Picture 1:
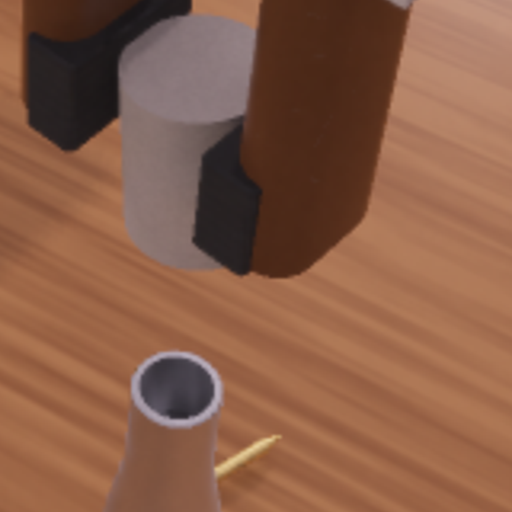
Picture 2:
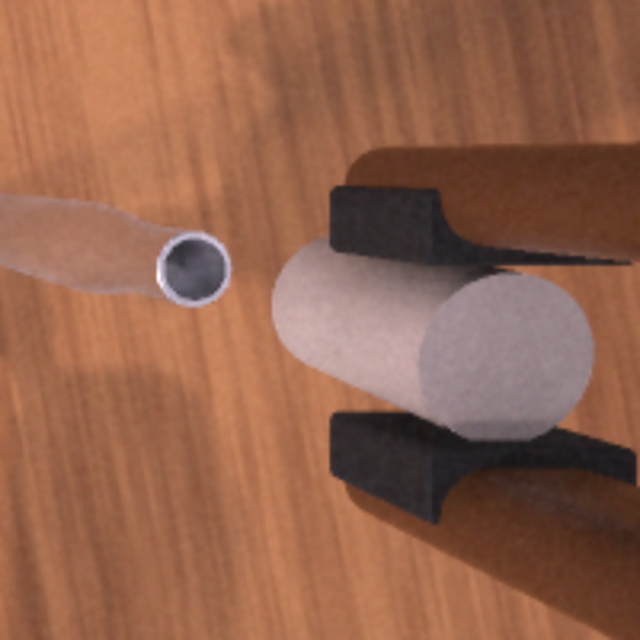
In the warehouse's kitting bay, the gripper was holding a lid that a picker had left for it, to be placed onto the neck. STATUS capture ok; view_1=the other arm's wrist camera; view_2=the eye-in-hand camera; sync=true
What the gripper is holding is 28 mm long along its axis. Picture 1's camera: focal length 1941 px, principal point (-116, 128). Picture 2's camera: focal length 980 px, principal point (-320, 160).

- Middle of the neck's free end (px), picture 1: (177, 387)
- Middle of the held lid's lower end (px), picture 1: (197, 216)
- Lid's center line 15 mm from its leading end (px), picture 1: (198, 140)
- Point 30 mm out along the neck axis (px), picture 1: (189, 269)
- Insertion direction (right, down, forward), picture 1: [0.05, 0.66, 0.75]
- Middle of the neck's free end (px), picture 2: (195, 269)
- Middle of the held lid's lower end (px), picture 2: (340, 302)
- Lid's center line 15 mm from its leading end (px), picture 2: (418, 329)
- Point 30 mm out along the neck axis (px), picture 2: (297, 290)
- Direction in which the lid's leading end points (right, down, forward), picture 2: [0.00, -0.09, 1.00]
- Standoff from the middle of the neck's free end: 41 mm
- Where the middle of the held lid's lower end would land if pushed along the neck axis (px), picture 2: (190, 270)
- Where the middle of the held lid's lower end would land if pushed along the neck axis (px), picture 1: (179, 383)
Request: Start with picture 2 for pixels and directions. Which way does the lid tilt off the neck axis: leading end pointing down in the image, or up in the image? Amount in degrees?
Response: 5° up
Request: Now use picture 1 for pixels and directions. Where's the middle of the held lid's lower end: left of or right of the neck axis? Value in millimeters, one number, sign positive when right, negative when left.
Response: 0
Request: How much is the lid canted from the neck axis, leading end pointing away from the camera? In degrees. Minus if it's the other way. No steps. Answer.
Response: -3
